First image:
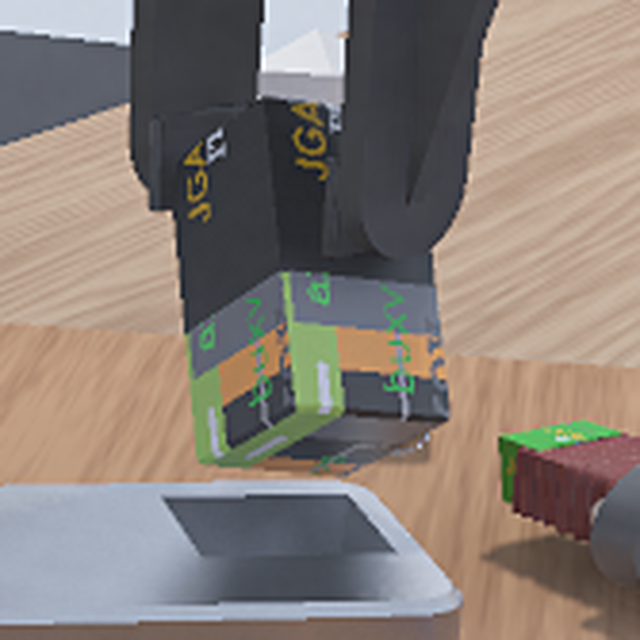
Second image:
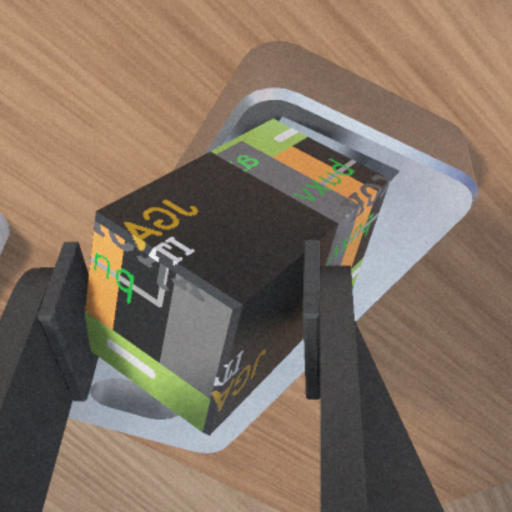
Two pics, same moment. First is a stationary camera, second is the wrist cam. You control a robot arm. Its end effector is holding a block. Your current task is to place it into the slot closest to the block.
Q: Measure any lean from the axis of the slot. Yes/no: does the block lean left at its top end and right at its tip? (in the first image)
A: yes
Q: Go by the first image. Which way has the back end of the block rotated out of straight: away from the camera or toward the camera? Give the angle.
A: Away from the camera, 34°
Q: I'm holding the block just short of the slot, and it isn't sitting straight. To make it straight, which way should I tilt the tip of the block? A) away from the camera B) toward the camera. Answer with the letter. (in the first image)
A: A
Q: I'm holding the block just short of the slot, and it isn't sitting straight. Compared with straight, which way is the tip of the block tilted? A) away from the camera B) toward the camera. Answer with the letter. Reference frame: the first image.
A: B
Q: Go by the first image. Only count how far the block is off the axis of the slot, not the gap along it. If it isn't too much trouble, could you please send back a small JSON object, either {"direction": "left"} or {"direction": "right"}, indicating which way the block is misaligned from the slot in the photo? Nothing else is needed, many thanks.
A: {"direction": "right"}
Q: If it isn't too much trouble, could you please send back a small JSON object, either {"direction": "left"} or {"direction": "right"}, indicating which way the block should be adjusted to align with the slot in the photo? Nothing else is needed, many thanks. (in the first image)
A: {"direction": "left"}
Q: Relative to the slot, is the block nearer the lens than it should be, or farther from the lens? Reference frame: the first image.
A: Farther
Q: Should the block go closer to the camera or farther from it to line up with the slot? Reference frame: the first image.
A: Closer
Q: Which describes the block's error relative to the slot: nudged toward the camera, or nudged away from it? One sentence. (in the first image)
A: It's nudged away from the camera.
